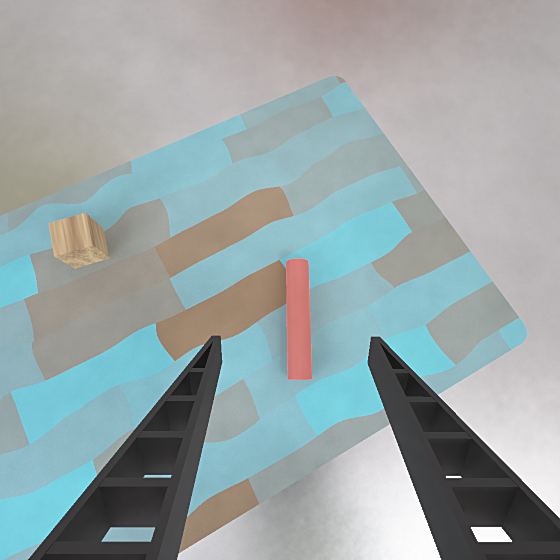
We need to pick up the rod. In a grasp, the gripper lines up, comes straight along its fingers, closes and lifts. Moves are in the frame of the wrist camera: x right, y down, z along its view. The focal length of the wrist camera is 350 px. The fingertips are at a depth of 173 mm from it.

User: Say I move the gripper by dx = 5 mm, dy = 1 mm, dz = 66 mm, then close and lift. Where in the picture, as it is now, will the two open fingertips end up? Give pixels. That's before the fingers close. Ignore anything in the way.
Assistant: [244, 331] and [351, 331]

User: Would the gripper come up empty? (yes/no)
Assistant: no
